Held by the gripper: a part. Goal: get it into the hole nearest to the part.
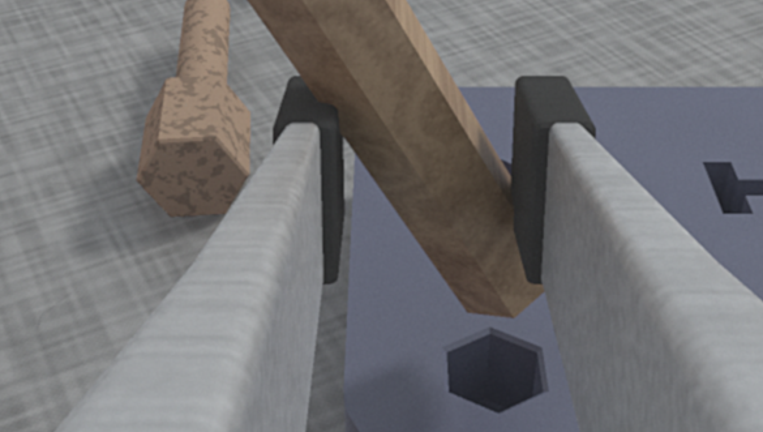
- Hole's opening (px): (494, 368)
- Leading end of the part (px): (509, 278)
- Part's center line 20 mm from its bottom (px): (442, 174)
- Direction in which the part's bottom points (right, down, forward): [0.46, 0.67, 0.58]
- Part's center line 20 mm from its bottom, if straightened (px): (520, 151)
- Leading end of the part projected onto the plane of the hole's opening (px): (503, 350)
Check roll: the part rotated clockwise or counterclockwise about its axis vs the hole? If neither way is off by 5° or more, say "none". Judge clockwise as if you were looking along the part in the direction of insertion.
none
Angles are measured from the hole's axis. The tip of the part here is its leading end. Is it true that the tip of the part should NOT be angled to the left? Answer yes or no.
no
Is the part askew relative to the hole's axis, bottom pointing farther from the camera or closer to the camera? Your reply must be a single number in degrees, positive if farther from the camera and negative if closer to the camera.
9
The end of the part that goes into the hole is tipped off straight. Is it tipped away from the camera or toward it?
away
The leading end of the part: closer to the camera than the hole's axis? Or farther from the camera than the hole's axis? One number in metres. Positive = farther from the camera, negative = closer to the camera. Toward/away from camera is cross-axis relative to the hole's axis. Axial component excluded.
0.004
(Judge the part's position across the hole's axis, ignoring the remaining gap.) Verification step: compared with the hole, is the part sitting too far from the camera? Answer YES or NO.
YES
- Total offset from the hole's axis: 0.004 m
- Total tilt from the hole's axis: 28°
